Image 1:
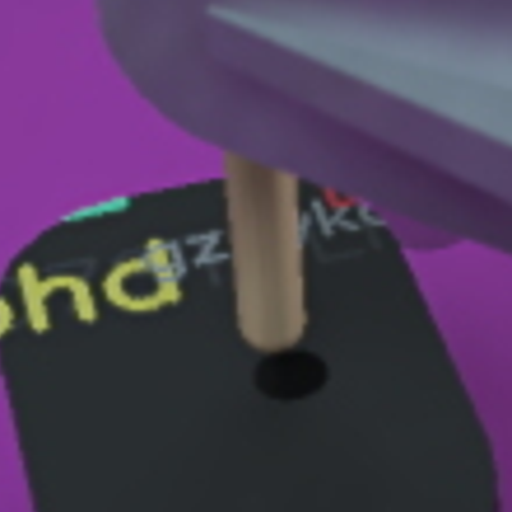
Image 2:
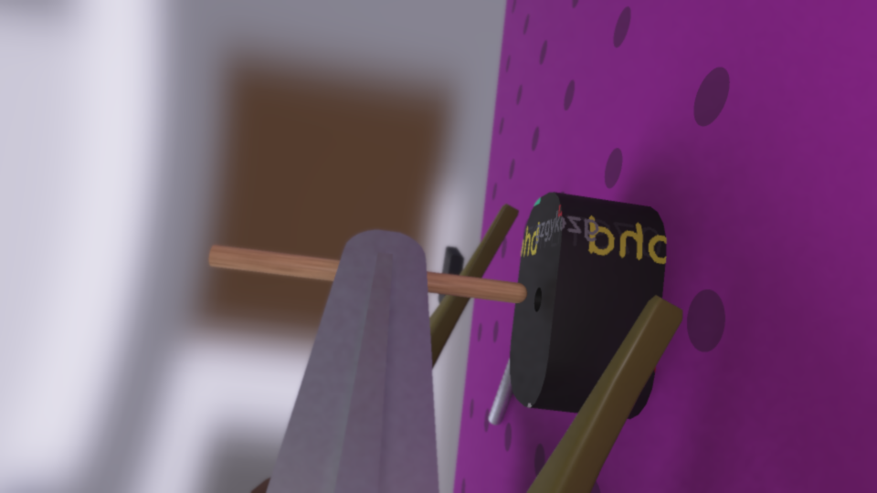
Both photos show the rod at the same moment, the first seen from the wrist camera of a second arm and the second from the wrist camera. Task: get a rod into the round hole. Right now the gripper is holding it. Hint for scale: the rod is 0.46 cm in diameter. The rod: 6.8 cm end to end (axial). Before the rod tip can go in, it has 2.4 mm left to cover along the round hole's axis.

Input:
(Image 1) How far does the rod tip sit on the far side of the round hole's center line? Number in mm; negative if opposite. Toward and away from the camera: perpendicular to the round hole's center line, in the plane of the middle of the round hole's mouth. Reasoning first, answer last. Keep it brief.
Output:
Image 1: tip at (273, 343), round hole at (290, 374)
Image 2: tip at (526, 294), round hole at (537, 299)
Let g be the gap along the axis, d the offset away from image 1's camera, and s the offset to the right in image 1
s ≈ -1.0 mm
In image 1 it looks 2.3 mm out along the axis: 0.74 g + 0.67 d = 2.3
In image 2 it looks -0.9 mm across the axis (down is positive): -0.99 d + 0.16 s = -0.9
Solving: g = 2.4 mm, d = 0.7 mm
Answer: 0.7

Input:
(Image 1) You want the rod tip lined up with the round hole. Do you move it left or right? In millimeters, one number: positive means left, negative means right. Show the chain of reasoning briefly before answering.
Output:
Tip at (273, 343), round hole at (290, 374)
Gap along the axis ≈ 2.4 mm
Pushed straight in, it lands at (276, 369)
Its miss has a component of 13.3 px left
Scale that way ≈ 13.81 px/mm
Offset = 13.3 / 13.81 = 1.0 mm
Answer: -1.0
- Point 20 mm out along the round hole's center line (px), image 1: (266, 145)
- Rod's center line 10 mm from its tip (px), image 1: (264, 233)
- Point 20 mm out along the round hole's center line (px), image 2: (448, 287)
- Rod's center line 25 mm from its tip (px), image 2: (415, 280)
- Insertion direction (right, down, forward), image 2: [0.99, 0.14, 0.08]
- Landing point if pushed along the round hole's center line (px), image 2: (537, 295)

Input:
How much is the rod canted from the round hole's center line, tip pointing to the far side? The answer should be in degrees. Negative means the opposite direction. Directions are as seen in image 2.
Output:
1
